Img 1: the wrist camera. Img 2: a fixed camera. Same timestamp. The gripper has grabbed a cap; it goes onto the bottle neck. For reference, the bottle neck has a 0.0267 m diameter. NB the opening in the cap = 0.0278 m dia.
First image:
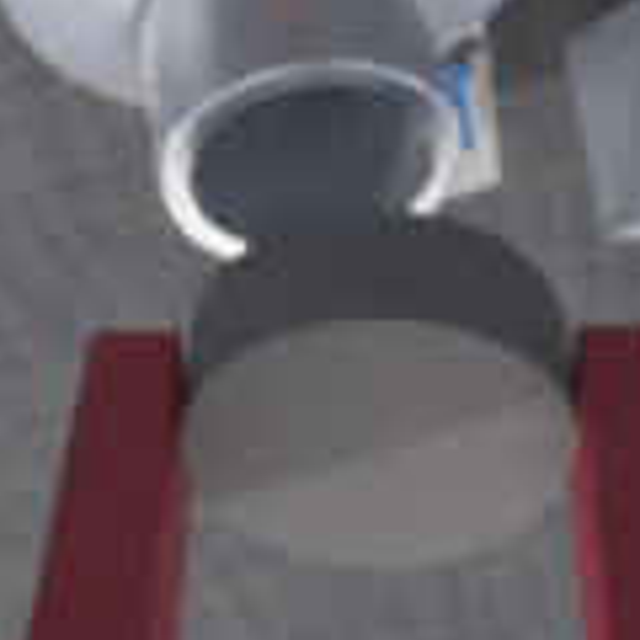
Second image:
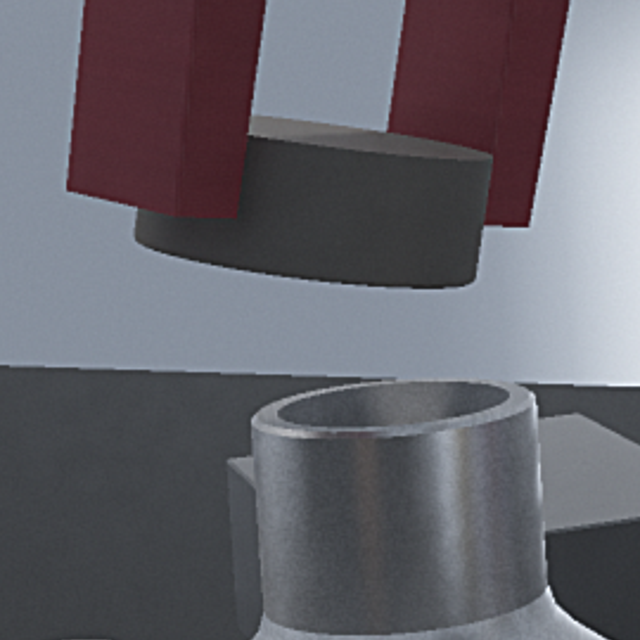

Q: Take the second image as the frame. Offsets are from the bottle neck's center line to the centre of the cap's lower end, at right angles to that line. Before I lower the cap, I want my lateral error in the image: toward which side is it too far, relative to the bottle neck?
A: The left.
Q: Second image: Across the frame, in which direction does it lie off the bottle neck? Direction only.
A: left
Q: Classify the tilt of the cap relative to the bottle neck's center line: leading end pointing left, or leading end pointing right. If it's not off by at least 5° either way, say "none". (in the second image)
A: left
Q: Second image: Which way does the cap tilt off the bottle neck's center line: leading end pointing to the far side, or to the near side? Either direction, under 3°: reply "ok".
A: ok
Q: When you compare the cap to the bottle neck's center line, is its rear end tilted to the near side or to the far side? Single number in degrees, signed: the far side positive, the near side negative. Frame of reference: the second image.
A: 1
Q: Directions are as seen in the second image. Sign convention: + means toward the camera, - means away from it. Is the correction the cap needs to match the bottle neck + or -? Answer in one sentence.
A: The correction is +.
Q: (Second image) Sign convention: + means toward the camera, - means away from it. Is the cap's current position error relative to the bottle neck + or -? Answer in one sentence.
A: The error is -.
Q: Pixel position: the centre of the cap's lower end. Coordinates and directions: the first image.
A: [378, 343]
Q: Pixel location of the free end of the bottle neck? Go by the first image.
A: [312, 173]
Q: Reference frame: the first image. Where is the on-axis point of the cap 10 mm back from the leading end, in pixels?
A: [379, 435]
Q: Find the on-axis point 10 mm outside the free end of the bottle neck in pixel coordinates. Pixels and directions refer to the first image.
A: [329, 263]
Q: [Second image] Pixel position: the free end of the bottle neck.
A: [394, 403]
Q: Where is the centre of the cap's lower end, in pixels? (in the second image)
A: [306, 259]
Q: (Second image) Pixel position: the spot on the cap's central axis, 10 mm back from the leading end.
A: [321, 155]
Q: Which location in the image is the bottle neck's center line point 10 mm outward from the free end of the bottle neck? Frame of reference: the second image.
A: [387, 298]
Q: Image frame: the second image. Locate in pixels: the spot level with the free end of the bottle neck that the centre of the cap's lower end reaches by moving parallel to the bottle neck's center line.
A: [316, 405]
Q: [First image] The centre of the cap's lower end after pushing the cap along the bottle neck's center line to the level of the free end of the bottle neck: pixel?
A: [353, 218]
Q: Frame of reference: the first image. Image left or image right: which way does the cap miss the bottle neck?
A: Image right
